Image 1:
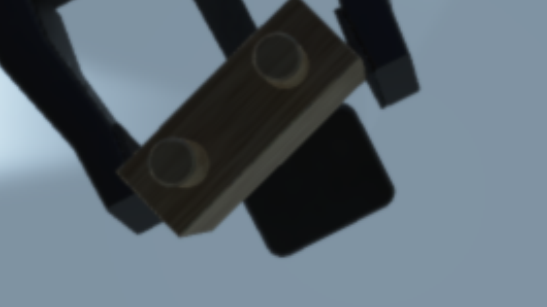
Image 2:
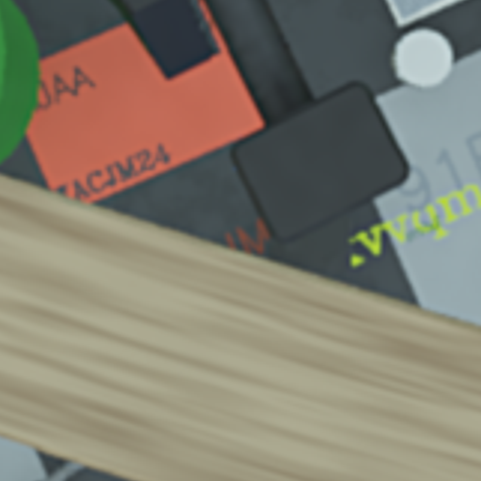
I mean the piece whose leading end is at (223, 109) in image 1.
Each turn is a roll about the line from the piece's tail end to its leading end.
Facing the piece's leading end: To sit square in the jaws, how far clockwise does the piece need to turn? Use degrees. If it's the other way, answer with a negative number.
17

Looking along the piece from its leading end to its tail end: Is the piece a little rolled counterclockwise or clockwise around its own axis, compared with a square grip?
counterclockwise

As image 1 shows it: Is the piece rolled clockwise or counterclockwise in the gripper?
counterclockwise

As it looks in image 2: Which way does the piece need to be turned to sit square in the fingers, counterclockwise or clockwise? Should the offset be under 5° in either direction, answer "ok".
counterclockwise
